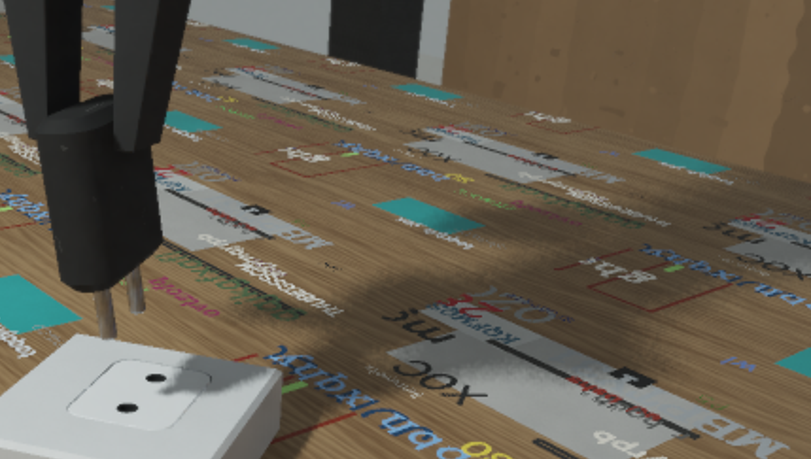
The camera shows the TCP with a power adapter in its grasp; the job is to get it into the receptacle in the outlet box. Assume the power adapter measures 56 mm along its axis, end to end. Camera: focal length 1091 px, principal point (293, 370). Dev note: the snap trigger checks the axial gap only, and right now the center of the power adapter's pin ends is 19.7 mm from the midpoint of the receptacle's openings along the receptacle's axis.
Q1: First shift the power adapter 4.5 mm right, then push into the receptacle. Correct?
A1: Not yet. Tilt the power adapter's top 7° right and 4° towards the camera, pivoting on its tip. Then make that move, and push it straight in.
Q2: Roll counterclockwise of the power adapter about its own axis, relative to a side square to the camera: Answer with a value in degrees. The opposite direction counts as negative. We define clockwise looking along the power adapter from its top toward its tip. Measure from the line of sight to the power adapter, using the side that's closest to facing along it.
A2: -26
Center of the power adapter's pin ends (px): (124, 324)
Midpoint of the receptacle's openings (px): (142, 392)
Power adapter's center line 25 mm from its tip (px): (110, 231)
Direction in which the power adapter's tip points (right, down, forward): [0.08, 0.92, 0.39]
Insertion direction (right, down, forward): [-0.05, 0.90, 0.43]
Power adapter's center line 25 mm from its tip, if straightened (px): (122, 233)
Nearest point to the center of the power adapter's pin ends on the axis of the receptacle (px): (141, 325)
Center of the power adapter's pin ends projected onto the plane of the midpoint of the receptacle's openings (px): (125, 392)
